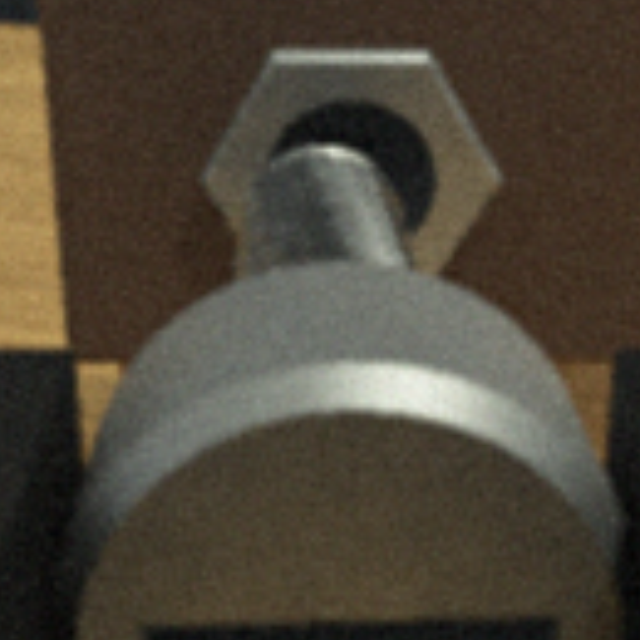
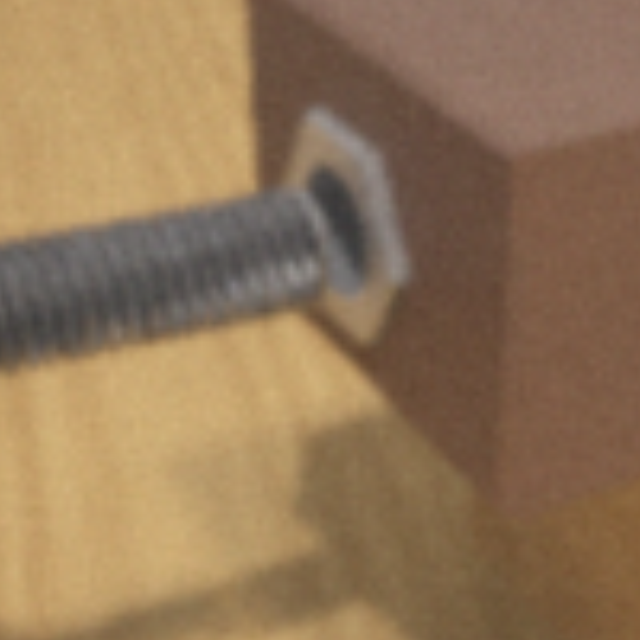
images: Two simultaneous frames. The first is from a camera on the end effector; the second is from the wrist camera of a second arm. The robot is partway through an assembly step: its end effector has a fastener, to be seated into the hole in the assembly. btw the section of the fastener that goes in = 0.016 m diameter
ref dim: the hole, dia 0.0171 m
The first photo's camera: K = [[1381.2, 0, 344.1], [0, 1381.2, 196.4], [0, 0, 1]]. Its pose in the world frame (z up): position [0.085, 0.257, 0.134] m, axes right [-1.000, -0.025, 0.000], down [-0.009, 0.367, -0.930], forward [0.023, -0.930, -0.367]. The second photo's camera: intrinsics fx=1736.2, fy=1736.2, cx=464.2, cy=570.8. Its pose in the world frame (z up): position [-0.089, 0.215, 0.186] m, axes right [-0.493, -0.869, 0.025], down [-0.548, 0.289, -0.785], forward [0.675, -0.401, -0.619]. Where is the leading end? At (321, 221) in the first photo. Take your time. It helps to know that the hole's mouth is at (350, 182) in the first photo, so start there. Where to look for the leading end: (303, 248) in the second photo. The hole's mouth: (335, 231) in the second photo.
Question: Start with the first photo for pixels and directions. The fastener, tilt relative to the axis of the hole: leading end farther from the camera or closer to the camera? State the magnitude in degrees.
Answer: 4° farther

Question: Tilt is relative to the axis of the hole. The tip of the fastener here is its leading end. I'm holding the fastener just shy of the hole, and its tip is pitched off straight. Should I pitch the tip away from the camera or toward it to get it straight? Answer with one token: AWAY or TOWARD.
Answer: TOWARD

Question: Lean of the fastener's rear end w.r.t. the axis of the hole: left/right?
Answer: Right

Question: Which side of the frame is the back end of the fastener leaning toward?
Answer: Right

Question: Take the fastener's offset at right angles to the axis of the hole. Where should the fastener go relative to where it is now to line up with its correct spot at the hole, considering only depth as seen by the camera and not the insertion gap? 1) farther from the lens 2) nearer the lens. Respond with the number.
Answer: 2

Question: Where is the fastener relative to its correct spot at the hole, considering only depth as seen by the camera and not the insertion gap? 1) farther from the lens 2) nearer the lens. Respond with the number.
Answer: 1
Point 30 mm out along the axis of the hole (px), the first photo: (352, 320)
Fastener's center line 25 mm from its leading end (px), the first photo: (327, 320)
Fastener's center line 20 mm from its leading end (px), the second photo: (157, 277)
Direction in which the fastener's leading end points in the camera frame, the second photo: [0.83, -0.27, 0.49]
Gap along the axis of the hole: 3.1 mm
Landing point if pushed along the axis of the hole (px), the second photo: (325, 242)
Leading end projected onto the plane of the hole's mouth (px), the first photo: (321, 209)
